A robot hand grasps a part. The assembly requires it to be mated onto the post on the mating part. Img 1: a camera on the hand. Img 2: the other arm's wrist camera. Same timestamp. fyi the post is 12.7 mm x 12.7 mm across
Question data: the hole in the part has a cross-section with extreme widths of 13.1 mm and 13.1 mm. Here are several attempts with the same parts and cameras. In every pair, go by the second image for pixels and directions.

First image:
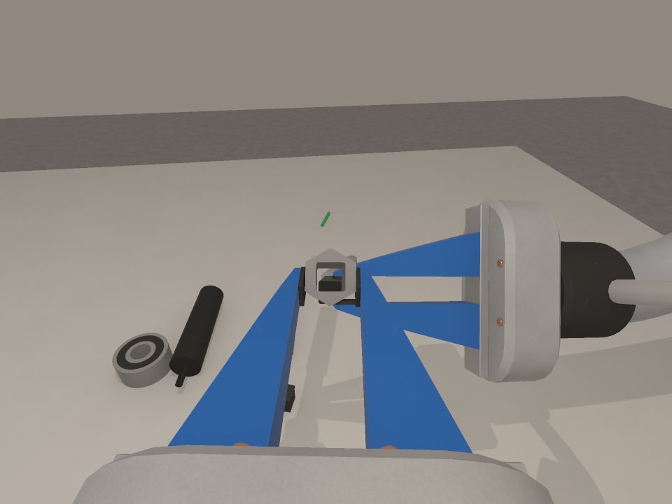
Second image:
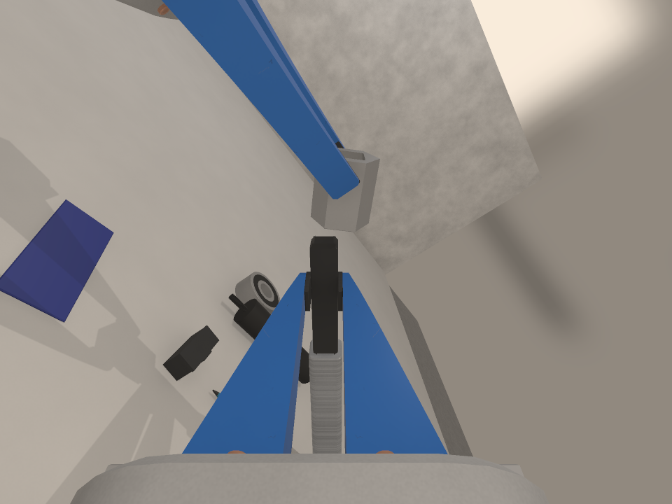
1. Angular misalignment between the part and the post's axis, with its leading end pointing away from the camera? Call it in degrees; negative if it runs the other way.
3
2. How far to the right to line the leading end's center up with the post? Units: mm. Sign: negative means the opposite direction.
-7.1
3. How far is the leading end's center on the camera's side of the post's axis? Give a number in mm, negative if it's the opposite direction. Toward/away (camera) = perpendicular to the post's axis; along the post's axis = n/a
0.2
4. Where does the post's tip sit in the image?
[324, 239]
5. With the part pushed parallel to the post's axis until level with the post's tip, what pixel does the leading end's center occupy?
[339, 239]

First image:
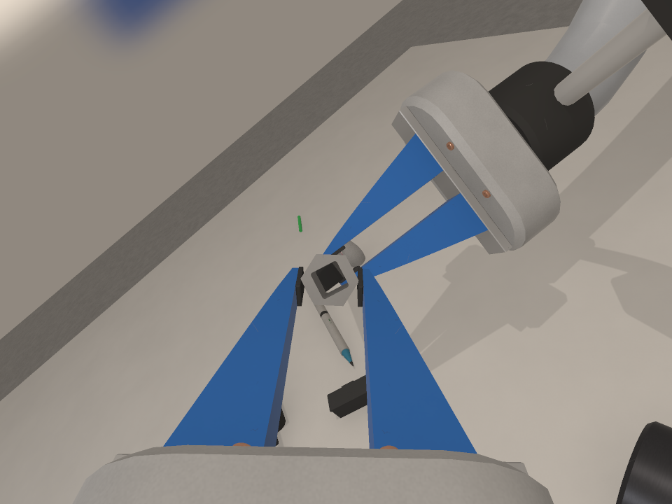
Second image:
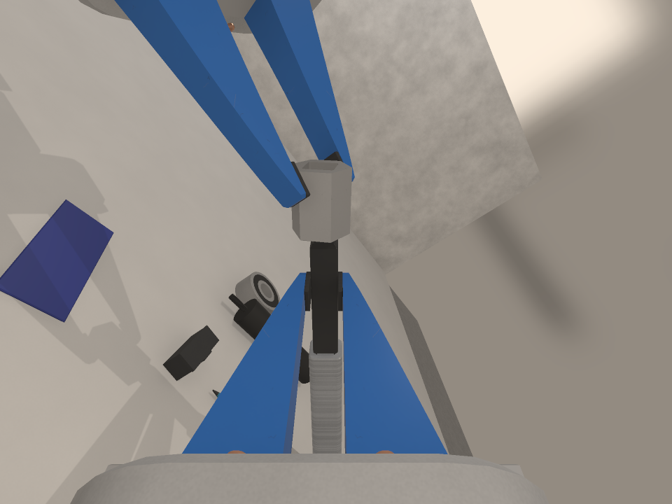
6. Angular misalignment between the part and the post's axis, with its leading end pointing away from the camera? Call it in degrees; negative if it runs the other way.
2
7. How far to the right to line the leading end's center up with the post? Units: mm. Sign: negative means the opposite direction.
1.4
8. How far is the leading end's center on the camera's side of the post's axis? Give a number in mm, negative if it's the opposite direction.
2.2
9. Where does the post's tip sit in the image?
[324, 239]
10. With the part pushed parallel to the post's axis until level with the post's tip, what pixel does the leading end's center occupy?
[321, 241]

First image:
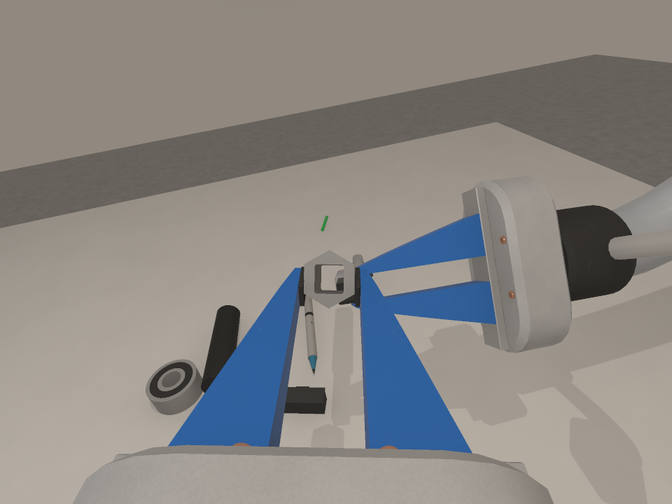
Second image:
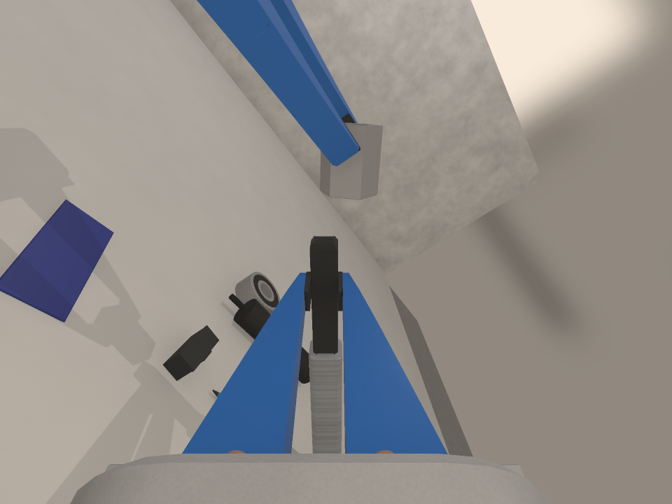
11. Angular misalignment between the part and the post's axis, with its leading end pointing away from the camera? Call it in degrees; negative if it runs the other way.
-2
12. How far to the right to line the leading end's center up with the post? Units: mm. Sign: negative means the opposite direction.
-11.0
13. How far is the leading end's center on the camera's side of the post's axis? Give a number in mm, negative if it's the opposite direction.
-6.3
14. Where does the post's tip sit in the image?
[324, 239]
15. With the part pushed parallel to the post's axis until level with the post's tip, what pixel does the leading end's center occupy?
[347, 234]

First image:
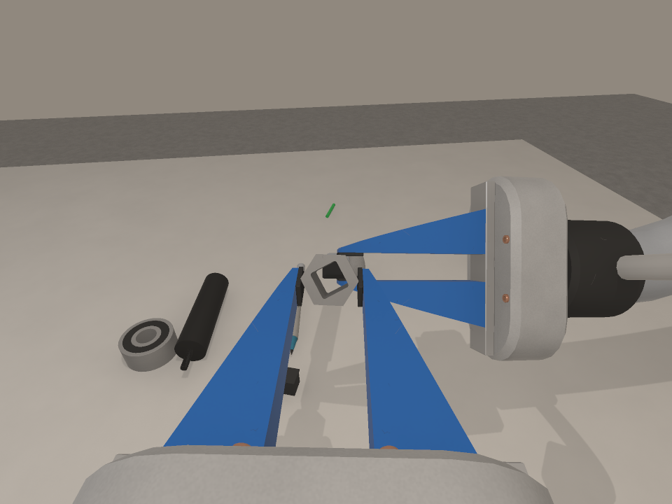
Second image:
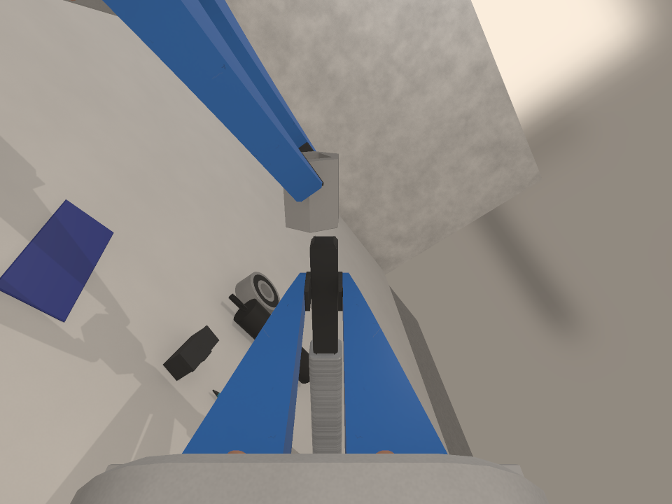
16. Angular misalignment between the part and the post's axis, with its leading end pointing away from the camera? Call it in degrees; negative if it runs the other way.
0
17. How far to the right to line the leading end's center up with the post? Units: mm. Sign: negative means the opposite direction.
4.8
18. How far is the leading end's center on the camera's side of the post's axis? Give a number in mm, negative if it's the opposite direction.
-0.5
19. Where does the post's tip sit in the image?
[324, 239]
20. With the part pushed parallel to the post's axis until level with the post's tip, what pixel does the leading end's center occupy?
[313, 239]

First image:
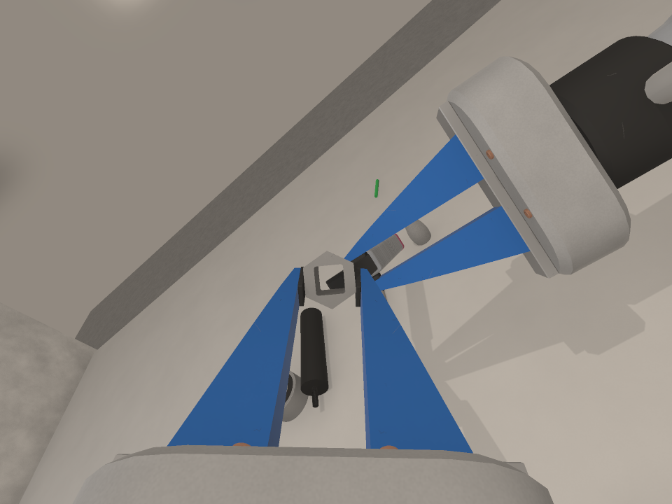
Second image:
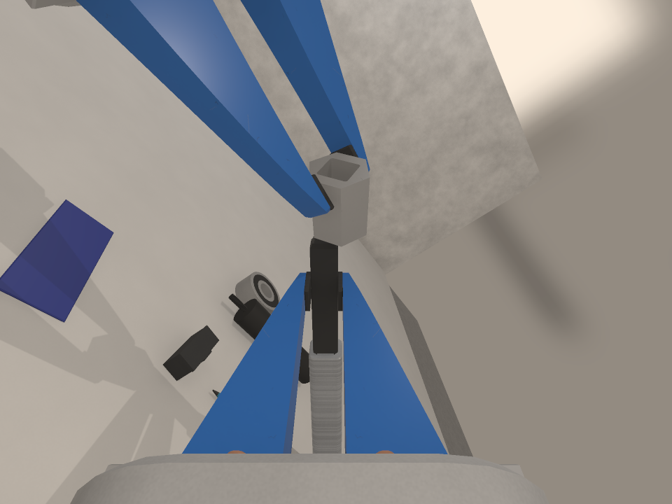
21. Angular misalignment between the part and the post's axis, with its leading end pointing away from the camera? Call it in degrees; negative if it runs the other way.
20
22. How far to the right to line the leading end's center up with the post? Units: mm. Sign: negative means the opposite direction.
-6.9
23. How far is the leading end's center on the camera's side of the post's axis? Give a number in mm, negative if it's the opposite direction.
2.7
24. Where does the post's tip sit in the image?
[324, 239]
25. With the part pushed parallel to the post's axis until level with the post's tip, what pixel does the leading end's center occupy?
[339, 241]

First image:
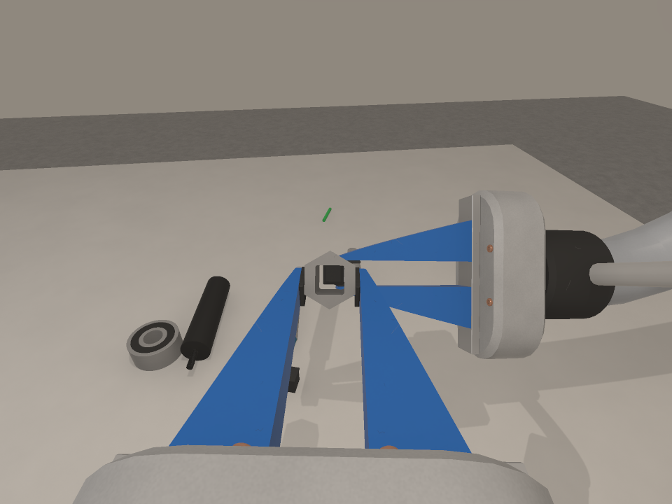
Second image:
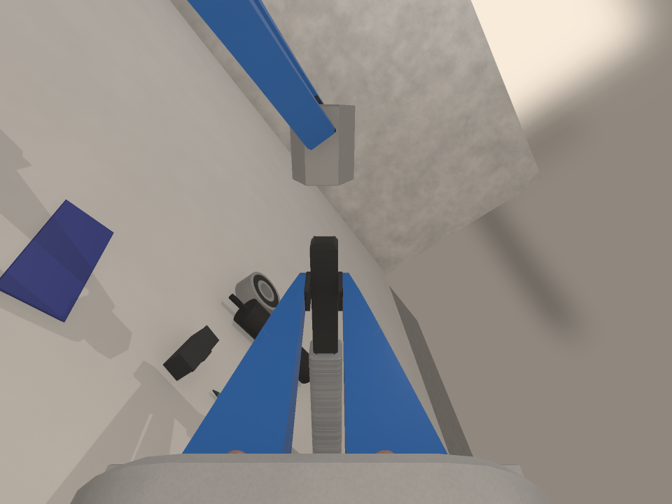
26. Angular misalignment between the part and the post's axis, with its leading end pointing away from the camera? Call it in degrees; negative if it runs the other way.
0
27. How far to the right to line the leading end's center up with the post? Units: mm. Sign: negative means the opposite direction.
0.0
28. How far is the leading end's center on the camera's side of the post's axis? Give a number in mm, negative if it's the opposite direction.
0.0
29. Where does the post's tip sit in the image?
[324, 239]
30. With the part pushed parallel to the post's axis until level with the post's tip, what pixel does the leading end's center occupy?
[324, 239]
